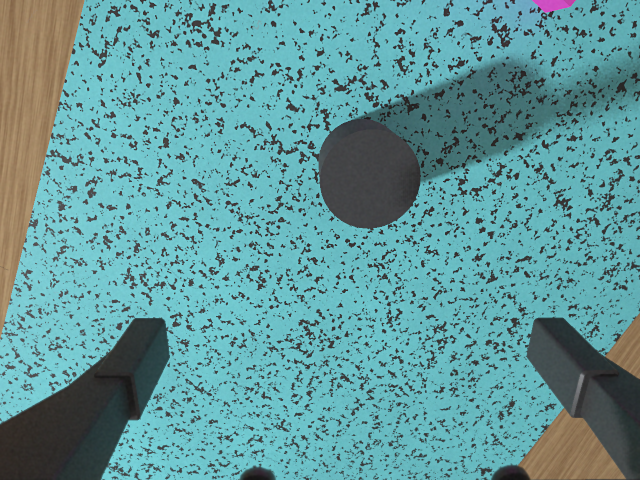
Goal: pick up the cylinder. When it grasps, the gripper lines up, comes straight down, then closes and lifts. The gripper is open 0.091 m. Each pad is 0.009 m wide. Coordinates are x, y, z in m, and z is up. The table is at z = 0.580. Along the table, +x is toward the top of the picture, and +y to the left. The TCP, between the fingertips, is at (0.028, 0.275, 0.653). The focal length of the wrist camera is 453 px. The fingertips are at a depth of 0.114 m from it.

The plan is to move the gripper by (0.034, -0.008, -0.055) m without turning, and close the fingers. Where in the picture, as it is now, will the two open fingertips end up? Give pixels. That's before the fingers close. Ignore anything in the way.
(227, 161) and (496, 163)

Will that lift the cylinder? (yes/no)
yes

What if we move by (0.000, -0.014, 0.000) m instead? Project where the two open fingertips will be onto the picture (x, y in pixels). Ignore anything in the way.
(225, 338) and (584, 337)

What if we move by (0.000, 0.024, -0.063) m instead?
(153, 246) and (393, 246)

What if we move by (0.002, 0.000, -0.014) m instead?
(182, 305) and (507, 304)

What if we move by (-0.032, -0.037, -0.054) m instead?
(315, 330) and (547, 330)

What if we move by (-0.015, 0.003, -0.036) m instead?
(195, 316) and (464, 316)

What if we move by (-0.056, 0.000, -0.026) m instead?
(209, 435) and (470, 434)

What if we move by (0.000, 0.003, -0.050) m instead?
(200, 260) and (457, 260)
